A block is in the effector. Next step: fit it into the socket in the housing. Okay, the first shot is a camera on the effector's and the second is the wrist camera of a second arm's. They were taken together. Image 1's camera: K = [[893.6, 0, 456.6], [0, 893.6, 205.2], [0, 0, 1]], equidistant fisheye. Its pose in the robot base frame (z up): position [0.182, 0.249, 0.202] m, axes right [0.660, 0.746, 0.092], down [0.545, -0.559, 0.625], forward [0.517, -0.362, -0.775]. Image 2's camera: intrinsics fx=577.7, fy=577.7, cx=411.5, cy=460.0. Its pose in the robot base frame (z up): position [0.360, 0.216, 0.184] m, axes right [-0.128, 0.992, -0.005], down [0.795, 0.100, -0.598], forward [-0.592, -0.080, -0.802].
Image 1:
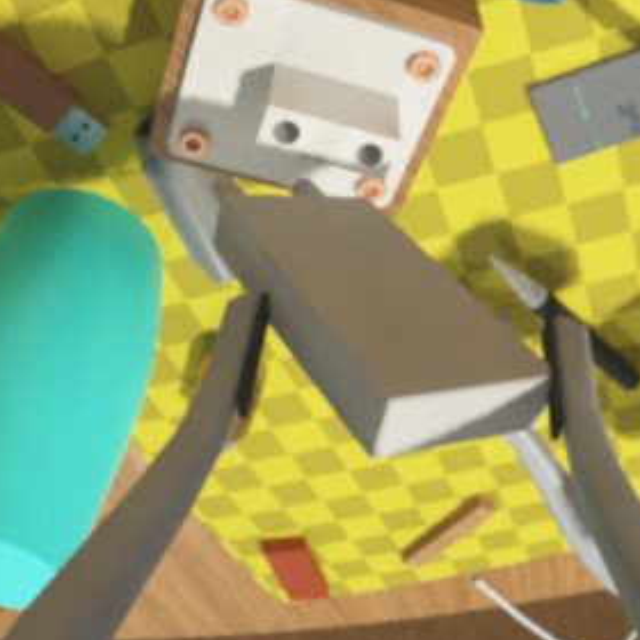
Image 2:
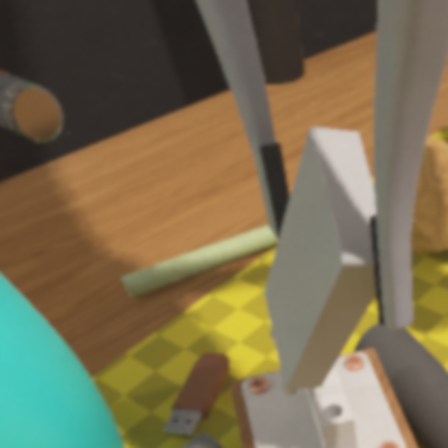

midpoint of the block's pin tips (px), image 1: [262, 186]
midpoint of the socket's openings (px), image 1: [328, 143]
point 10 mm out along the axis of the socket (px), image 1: [326, 175]
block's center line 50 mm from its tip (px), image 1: [393, 332]
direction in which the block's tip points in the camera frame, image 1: [-0.55, -0.45, 0.70]
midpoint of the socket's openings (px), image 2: [326, 390]
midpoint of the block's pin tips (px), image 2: [283, 361]
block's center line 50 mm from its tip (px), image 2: [324, 260]
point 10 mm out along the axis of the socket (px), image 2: [321, 365]
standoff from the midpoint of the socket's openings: 5.6 mm
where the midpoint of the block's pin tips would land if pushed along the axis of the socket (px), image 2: [286, 375]
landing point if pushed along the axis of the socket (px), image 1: [264, 169]
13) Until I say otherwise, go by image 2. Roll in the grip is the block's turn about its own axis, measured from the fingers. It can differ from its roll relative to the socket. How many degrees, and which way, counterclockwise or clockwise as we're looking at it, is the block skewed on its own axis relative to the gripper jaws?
14 degrees clockwise
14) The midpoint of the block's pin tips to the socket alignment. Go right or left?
right
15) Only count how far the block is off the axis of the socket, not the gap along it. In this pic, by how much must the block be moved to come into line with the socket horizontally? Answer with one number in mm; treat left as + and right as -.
-10.4 mm
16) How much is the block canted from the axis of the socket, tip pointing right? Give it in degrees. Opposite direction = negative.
-17
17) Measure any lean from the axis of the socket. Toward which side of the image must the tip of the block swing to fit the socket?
Right
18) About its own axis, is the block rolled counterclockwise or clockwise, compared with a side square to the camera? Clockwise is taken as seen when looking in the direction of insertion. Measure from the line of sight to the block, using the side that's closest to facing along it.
counterclockwise
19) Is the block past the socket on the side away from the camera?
Yes
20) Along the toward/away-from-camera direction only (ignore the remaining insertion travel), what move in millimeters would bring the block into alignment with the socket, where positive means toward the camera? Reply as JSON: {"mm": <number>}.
{"mm": 9.3}
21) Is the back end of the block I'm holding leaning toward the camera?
Yes.
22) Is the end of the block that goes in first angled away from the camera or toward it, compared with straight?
away
